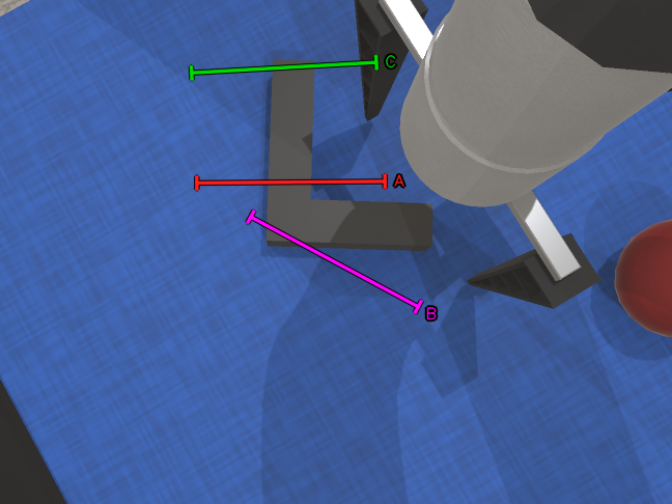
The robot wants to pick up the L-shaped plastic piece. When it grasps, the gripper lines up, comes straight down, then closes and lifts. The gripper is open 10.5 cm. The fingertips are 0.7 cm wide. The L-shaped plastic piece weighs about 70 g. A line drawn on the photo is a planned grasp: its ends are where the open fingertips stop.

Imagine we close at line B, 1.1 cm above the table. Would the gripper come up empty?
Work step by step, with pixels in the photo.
Open fingertips: (250, 216) and (418, 306)
Way in: clear.
The fingers overlap it by 0.9 cm from their tips.
They only catch its edge, so the first finger pushes it aside.
Answer: Yes.
